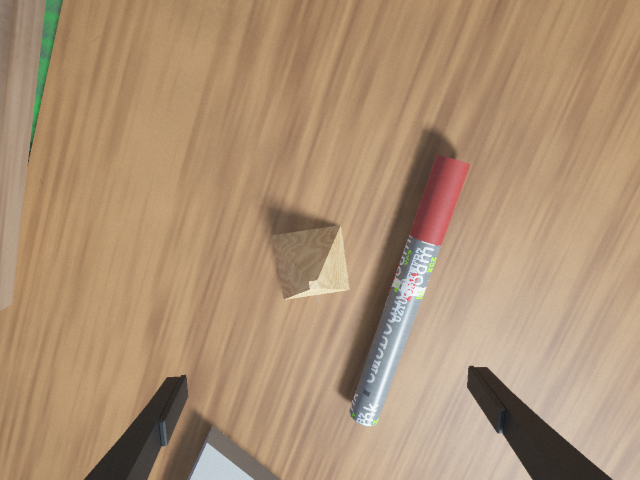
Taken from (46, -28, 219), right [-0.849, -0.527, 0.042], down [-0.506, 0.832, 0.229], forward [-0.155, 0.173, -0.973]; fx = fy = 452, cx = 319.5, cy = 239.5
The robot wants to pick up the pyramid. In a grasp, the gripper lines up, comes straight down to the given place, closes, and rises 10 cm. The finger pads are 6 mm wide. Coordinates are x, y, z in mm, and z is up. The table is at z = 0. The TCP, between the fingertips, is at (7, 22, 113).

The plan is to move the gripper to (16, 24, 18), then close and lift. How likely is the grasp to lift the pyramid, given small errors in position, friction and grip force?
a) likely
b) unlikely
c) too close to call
c

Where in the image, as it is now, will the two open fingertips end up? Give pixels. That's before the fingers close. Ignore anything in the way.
(219, 266) and (376, 263)

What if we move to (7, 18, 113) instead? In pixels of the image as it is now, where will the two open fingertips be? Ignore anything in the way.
(195, 373) and (476, 364)

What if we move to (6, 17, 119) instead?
(195, 384) and (490, 375)

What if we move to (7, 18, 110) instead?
(197, 368) and (470, 359)

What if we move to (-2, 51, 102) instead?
(177, 452) and (421, 443)

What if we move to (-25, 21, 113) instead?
(296, 437) and (562, 427)
